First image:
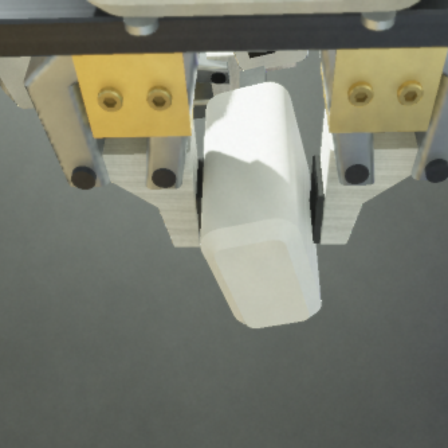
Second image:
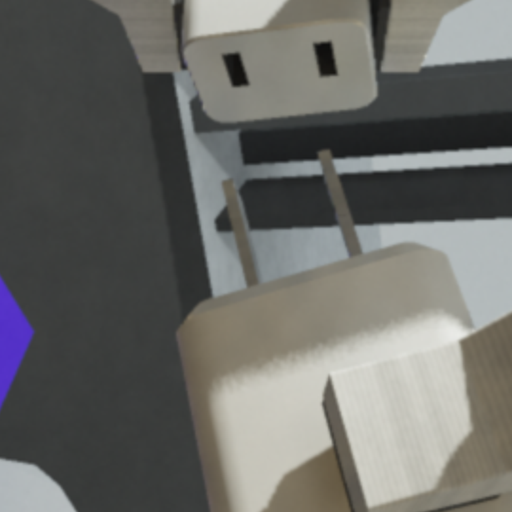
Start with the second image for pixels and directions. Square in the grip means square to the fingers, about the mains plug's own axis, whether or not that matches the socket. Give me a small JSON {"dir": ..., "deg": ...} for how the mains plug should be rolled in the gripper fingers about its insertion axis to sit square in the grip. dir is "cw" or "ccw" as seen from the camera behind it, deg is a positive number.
{"dir": "cw", "deg": 14}

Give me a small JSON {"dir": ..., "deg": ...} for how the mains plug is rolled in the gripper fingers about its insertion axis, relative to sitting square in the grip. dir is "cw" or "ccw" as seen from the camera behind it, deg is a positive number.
{"dir": "ccw", "deg": 14}

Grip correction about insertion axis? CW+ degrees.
+14°

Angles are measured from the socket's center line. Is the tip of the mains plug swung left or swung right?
It's swung left.

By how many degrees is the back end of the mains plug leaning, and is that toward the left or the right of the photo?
13°, toward the right.
